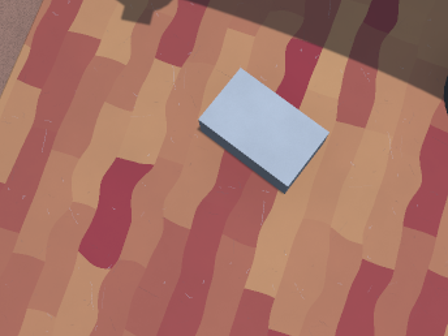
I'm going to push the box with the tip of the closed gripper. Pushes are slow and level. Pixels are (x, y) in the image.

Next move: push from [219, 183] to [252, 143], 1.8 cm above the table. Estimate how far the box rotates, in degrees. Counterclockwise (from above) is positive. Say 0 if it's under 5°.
0
